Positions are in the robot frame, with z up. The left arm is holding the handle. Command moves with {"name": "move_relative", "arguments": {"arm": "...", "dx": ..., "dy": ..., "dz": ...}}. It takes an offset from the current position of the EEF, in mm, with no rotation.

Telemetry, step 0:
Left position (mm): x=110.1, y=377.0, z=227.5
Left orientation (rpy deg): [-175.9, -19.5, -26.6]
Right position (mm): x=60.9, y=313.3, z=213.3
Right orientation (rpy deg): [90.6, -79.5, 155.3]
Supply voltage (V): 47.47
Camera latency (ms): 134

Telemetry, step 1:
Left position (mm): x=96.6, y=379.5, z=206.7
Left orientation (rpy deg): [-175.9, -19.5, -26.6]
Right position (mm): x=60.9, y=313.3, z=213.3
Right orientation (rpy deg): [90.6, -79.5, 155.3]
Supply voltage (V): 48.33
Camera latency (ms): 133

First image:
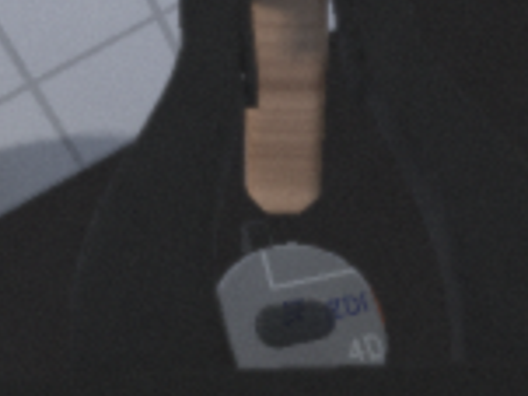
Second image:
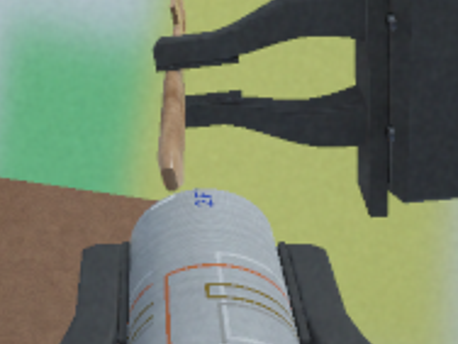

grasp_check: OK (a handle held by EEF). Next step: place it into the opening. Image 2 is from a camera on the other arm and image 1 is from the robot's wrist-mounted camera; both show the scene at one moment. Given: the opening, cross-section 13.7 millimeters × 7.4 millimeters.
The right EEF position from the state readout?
x=60.9, y=313.3, z=213.3
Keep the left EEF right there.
{"name": "move_relative", "arguments": {"arm": "left", "dx": 0.0, "dy": 0.0, "dz": 0.0}}
